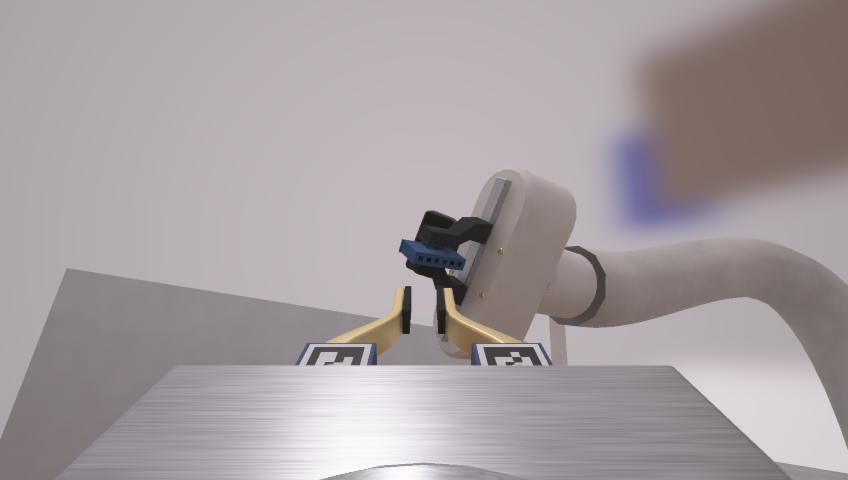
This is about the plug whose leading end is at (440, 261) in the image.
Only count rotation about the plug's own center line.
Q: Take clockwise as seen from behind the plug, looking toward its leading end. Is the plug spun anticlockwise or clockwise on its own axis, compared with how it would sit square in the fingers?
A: Clockwise
